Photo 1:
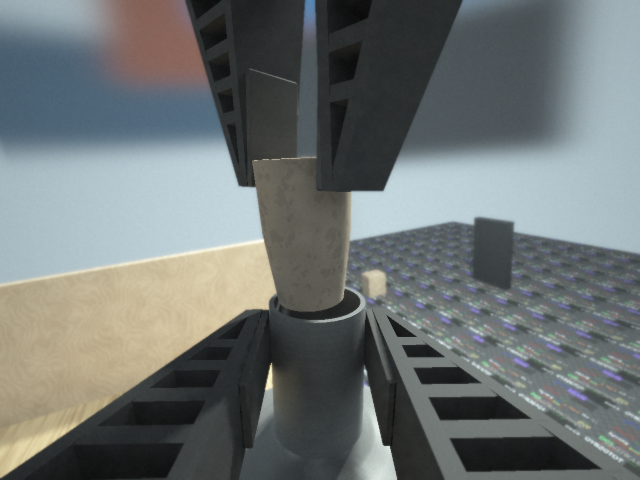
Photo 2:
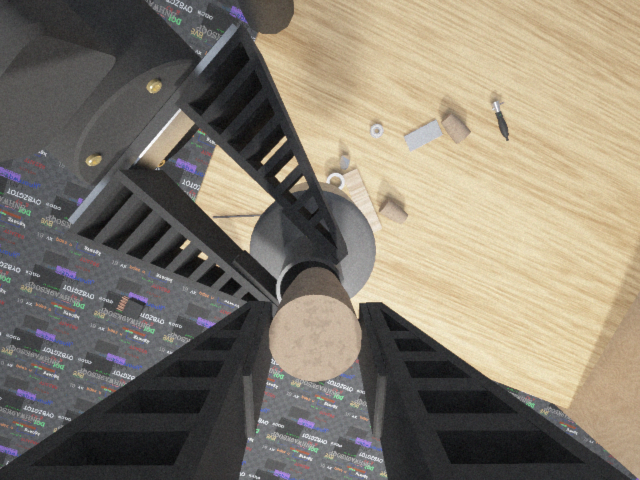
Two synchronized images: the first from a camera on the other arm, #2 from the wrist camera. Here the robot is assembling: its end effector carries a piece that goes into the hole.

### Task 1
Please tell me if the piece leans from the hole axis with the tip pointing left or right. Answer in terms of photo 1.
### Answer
right
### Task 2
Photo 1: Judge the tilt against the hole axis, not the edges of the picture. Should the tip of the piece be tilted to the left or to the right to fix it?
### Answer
The tip should be tilted to the left.
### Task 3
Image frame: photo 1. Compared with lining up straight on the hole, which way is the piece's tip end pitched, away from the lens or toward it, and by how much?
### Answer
Away from the lens, 3°
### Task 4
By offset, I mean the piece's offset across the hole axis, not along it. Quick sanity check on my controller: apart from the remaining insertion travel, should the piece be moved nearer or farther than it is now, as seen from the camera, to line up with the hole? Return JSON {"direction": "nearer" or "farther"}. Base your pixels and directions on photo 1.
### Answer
{"direction": "nearer"}
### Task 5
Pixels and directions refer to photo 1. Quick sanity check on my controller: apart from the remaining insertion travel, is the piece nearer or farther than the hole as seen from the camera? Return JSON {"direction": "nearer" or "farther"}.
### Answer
{"direction": "farther"}
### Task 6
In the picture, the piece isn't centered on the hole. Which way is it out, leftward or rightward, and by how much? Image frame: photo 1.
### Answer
Leftward, 1.8 mm
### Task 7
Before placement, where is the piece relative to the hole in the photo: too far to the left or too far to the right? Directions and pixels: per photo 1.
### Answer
It's too far to the left.
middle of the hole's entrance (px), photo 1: [317, 300]
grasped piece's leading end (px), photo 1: [311, 296]
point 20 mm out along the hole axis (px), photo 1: [316, 234]
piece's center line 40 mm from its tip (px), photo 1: [302, 158]
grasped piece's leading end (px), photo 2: [316, 290]
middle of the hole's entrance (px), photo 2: [310, 290]
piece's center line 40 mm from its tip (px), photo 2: [315, 338]
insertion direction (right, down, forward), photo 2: [-0.02, -0.24, 0.97]
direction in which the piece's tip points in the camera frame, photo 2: [-0.02, -0.18, 0.98]
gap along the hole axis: 0.8 mm
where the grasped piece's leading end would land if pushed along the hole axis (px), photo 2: [316, 289]
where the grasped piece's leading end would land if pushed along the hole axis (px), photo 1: [311, 298]
